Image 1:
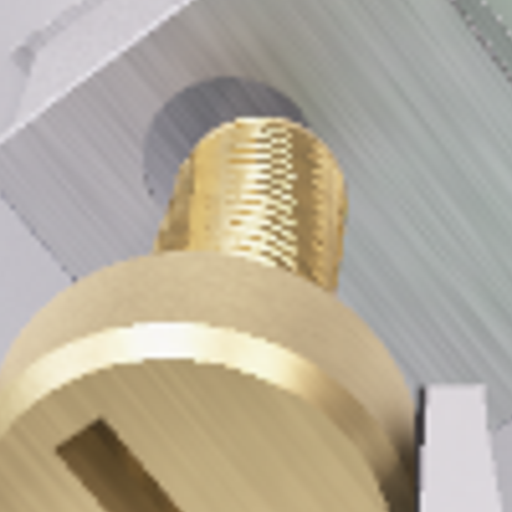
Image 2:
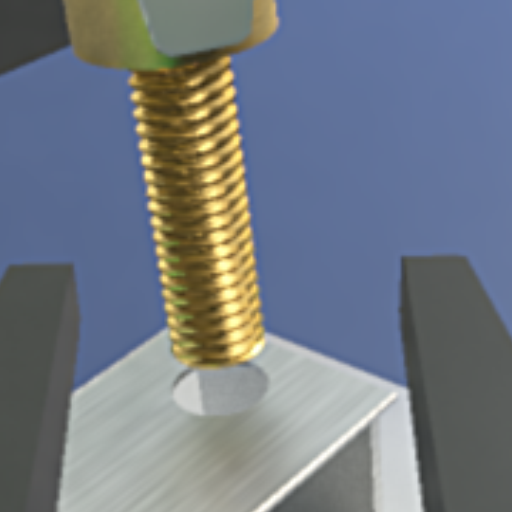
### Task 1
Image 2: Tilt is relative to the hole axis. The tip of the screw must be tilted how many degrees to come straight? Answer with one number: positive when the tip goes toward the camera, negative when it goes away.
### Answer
-5°

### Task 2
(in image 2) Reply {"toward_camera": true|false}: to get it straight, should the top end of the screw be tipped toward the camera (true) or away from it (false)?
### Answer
{"toward_camera": true}

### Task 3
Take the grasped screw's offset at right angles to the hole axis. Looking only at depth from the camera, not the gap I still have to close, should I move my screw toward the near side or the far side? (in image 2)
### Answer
Toward the far side.

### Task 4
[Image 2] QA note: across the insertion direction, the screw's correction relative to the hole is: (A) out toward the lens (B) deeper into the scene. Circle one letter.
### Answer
B
